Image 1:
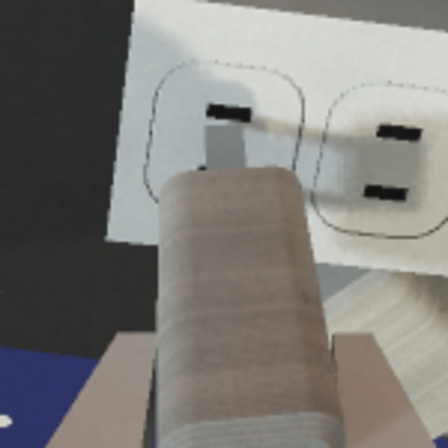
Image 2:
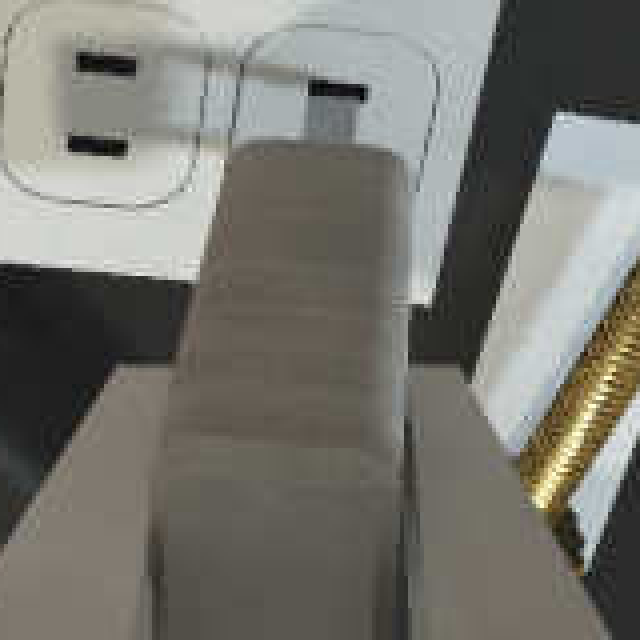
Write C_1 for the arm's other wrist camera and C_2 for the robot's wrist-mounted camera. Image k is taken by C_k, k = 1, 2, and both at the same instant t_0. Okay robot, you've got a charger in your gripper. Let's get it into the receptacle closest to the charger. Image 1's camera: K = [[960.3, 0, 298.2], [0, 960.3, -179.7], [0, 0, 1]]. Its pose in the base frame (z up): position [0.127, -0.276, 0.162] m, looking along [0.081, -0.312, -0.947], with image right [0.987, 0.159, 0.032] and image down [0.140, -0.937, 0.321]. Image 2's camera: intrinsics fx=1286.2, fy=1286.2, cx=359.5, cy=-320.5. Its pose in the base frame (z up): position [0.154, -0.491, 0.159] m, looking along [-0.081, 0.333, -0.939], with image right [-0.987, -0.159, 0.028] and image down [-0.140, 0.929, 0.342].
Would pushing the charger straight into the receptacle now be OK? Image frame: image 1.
No. Tilt the charger's rear end 6° to the left and 3° nearer to the camera, pivoting on its tip. Twist it 7° clockwise, as seen from its rear end. Shift the charger 1 mm nearer to the camera. Then slide it straight in.
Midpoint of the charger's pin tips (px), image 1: (222, 157)
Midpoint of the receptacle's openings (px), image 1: (224, 144)
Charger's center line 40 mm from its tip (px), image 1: (239, 369)
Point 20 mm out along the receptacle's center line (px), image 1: (218, 228)
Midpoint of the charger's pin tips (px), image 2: (332, 143)
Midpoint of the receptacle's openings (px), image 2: (330, 132)
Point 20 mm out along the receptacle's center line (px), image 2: (331, 249)
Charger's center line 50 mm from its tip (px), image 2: (282, 498)
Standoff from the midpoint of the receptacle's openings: 3 mm
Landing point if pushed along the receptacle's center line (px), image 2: (331, 128)
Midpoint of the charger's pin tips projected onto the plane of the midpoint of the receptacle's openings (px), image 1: (223, 146)
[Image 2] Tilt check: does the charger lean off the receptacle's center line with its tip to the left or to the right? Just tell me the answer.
Right
